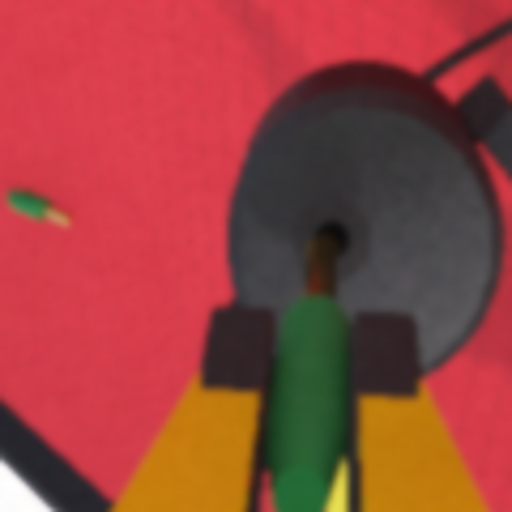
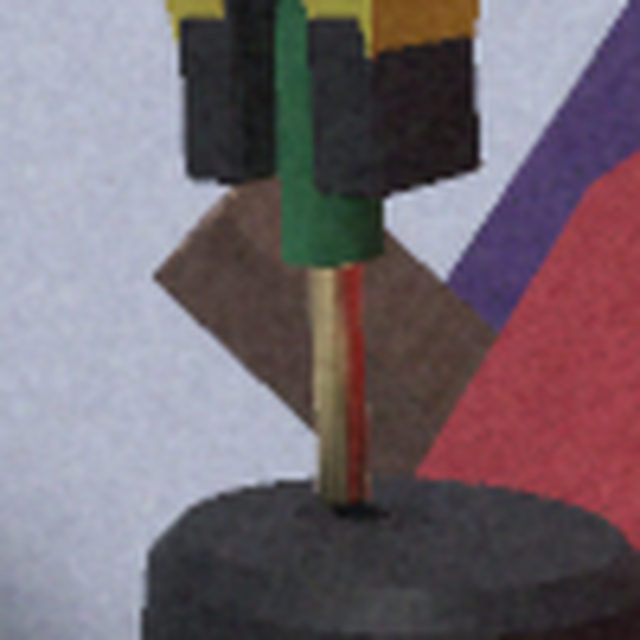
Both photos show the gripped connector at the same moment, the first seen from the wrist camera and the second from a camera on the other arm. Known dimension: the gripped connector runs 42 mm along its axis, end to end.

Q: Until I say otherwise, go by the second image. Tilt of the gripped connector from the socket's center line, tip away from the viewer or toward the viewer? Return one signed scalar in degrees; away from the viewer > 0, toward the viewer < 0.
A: 5
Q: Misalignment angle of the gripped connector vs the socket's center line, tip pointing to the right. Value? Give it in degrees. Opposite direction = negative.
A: 6
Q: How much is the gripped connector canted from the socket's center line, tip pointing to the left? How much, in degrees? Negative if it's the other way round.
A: -6
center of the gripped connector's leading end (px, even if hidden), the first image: x=323, y=247
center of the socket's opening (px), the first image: x=332, y=239
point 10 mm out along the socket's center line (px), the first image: x=331, y=271
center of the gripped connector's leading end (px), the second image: x=344, y=503
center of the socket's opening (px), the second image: x=361, y=513
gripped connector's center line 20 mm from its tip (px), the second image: x=333, y=229
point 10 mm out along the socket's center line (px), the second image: x=369, y=371
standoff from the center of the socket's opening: 0.06 cm
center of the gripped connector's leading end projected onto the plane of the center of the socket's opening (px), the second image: x=344, y=512
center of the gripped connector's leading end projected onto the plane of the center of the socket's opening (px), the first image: x=323, y=245
